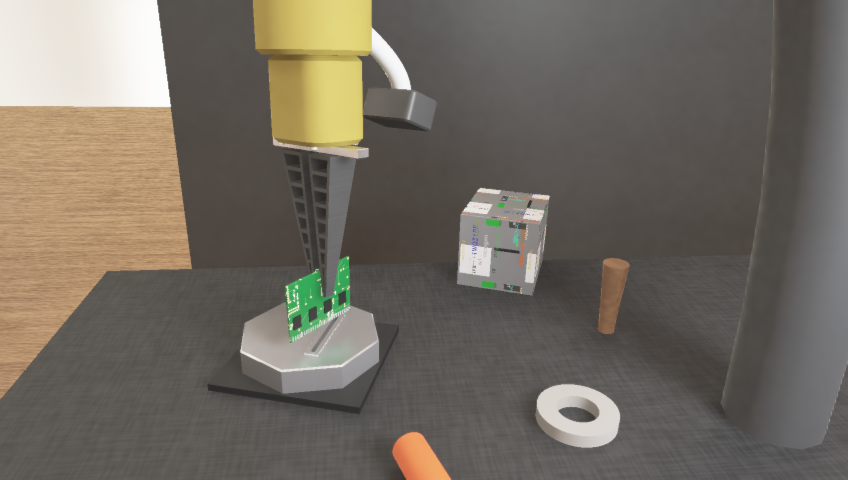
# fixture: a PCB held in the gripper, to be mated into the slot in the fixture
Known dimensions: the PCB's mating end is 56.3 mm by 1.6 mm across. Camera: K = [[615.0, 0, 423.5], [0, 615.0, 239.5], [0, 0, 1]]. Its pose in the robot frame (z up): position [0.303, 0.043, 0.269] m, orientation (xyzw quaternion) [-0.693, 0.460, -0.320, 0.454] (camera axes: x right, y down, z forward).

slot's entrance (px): [326, 331]
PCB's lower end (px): [321, 325]
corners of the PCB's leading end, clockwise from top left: [290, 341], [348, 309], [349, 310], [291, 342]
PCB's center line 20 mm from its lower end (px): [319, 303]
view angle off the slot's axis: 59 degrees
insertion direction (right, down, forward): [-0.03, 0.92, 0.38]
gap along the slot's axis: 0.0103 m
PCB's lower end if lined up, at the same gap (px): [326, 319]
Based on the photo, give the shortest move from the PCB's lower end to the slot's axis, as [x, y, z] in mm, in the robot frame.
[9.3, 1.3, 0.0]
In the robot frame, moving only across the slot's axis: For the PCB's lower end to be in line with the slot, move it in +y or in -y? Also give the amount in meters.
0.0013 m +y
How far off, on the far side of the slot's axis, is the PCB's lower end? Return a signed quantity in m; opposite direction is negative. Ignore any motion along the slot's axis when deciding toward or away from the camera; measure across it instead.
-0.0086
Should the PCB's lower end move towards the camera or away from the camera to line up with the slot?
away
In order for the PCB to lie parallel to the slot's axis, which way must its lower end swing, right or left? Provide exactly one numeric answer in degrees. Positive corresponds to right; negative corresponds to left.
0
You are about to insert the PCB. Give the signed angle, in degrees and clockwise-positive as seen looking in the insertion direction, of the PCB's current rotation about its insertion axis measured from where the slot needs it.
+30°
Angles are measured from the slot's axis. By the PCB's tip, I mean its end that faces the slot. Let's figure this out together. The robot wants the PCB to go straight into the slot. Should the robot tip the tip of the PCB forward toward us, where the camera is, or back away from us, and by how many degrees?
Forward toward us, 7 degrees.
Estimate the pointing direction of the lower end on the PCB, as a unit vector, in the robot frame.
[0.10, 0.06, -0.99]
